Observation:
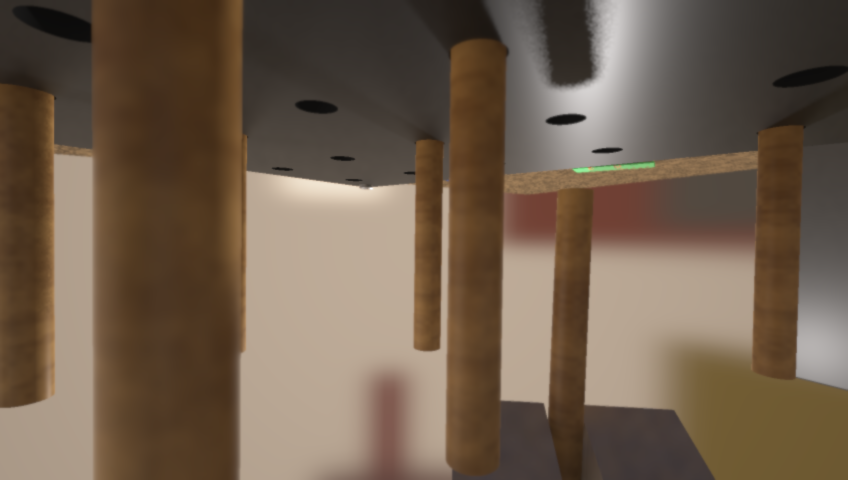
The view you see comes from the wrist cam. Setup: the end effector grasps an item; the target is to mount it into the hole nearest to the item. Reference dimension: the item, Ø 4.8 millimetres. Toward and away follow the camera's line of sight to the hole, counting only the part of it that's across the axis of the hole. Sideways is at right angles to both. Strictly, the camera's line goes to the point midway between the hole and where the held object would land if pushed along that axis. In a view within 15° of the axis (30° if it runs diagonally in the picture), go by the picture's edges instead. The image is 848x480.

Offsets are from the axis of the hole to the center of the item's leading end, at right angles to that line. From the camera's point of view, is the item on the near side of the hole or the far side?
The far side.

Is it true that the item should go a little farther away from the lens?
No

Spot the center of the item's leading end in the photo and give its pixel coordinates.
[575, 190]

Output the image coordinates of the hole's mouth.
[565, 119]

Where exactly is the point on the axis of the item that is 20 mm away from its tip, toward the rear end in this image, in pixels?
[569, 329]

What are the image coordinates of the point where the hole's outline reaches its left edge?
[545, 121]

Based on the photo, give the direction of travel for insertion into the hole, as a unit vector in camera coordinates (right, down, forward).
[0.01, -1.00, -0.02]

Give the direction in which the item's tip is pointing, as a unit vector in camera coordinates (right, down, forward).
[0.04, -1.00, 0.00]

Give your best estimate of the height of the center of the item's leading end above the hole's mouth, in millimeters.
9.3

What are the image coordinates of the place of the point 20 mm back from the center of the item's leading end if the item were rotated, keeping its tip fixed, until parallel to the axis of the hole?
[572, 329]

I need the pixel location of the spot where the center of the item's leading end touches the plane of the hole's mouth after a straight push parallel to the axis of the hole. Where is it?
[576, 125]
